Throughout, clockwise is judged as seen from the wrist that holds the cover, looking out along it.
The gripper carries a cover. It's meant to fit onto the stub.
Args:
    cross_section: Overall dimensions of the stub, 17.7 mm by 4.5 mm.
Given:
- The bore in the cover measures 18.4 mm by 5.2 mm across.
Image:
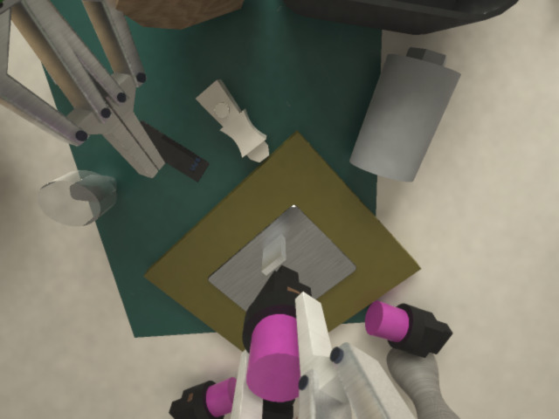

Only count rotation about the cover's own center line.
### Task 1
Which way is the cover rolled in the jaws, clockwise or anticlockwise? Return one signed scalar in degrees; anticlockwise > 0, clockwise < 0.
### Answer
8.2
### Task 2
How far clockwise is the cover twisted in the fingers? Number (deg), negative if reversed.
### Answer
-8.2
